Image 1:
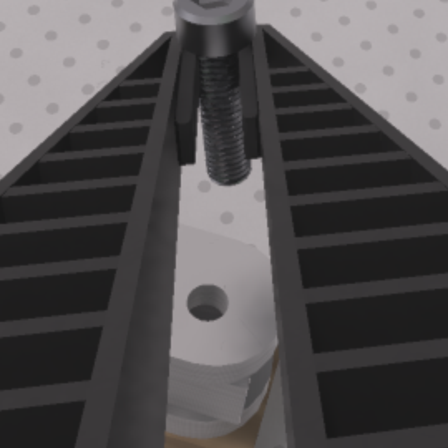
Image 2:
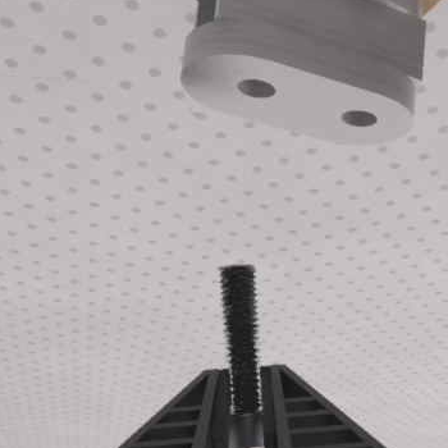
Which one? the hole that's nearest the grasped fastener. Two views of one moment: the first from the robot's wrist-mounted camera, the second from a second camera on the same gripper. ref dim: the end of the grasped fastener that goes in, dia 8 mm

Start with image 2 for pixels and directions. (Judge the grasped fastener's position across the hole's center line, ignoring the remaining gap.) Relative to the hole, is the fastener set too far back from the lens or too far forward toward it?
Too far back from the lens, 1.3 mm.
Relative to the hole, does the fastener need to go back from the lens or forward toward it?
Forward toward the lens, 1.3 mm.
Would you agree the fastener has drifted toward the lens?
No
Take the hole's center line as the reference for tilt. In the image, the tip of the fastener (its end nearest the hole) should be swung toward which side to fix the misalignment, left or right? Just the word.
right
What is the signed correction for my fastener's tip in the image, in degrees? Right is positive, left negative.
10°
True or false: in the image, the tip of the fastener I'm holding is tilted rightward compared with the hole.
False
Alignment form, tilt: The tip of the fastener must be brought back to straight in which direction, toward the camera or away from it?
The tip must be brought back 4° away from the camera.
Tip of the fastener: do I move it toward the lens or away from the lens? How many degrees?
Away from the lens, 4°
